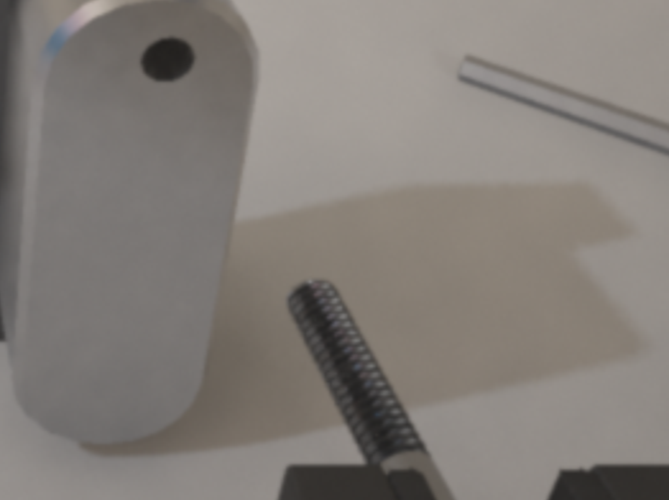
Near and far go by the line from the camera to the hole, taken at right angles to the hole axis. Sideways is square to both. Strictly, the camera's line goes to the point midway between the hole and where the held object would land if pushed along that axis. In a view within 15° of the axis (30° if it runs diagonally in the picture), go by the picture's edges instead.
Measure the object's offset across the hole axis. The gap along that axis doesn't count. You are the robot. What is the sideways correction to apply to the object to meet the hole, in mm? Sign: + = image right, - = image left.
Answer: -1.9 mm
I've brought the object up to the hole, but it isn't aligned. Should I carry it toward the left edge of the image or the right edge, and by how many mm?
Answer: The left edge, 1.9 mm
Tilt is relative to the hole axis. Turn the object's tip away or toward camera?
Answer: away
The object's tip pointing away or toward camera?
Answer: toward
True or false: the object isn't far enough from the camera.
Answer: False
